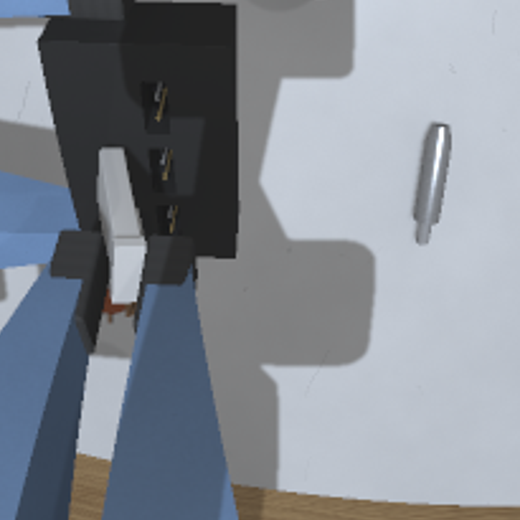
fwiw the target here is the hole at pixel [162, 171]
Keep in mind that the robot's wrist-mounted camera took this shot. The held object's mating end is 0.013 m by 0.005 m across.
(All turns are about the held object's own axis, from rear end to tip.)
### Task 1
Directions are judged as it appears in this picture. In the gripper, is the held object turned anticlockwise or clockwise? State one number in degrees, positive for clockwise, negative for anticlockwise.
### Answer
+10
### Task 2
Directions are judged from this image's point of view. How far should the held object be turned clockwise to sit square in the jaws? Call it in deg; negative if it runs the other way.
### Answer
-10
